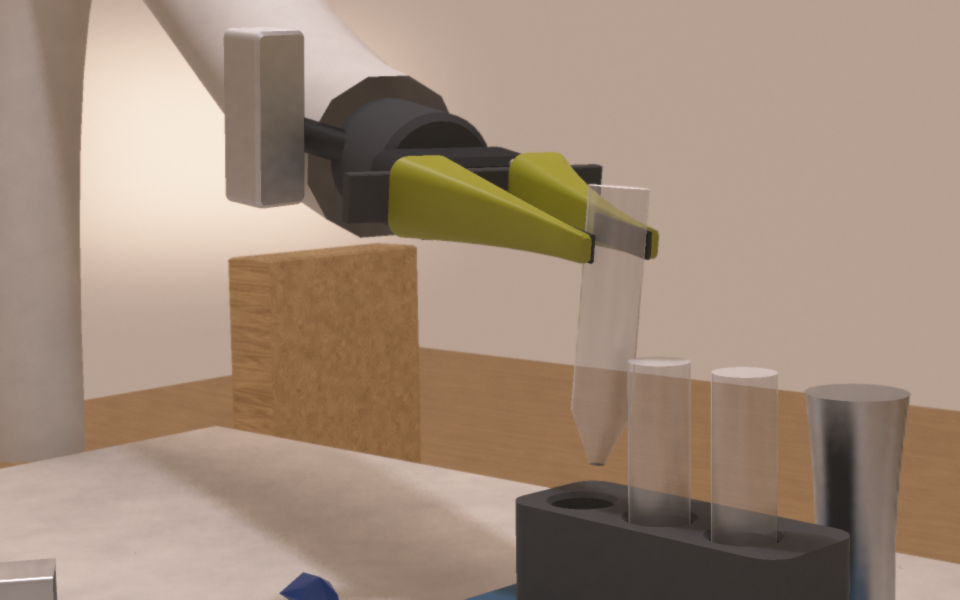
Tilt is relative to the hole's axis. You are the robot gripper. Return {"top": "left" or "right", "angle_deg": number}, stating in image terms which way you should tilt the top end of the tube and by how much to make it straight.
{"top": "left", "angle_deg": 4.9}
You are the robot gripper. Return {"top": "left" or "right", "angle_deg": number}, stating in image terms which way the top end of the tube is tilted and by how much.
{"top": "right", "angle_deg": 4.9}
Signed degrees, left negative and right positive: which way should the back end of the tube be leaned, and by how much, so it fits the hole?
-4.9°
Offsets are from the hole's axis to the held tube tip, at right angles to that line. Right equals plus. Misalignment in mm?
4.9 mm
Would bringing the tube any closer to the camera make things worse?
Yes
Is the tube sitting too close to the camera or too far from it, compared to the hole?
Too close
